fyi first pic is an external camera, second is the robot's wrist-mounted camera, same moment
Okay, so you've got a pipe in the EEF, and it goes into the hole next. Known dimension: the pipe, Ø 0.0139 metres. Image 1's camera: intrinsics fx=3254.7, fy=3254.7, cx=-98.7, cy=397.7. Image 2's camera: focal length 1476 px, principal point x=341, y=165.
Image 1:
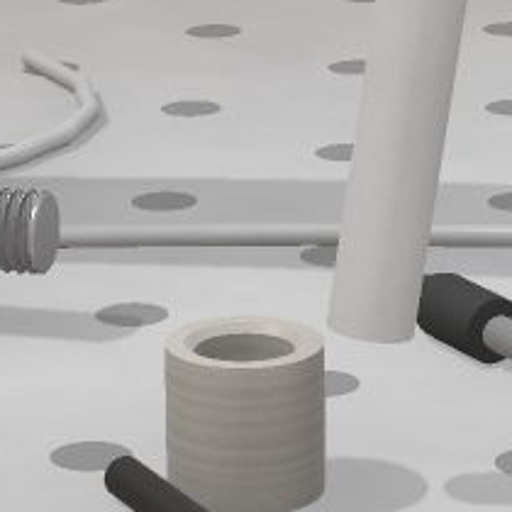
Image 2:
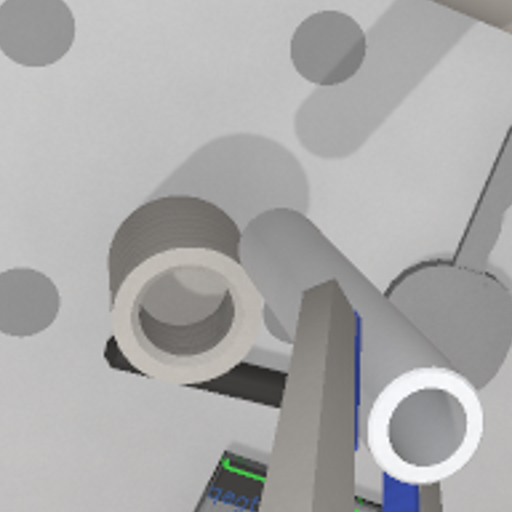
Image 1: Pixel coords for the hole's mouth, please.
x=244, y=341

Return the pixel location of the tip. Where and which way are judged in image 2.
x=279, y=248

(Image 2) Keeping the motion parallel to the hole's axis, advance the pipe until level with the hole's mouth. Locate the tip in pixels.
x=277, y=243

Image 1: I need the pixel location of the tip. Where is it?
x=369, y=330

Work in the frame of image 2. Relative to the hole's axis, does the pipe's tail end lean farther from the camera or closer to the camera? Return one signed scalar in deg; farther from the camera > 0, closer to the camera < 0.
-7

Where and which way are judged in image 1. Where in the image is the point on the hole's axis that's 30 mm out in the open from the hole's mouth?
x=242, y=160

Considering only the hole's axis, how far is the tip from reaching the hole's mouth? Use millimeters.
2 mm

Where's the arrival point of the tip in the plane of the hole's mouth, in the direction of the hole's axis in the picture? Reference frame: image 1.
x=369, y=342

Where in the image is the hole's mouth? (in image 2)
x=187, y=316

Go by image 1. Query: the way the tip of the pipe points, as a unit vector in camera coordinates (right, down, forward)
[-0.11, 0.95, 0.30]

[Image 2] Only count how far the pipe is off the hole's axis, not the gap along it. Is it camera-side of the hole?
Yes.

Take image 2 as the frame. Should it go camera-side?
No.

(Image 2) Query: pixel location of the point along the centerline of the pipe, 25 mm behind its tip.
x=311, y=287

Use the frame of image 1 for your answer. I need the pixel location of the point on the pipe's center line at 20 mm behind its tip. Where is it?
x=388, y=208

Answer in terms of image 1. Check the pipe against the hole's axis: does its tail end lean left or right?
right
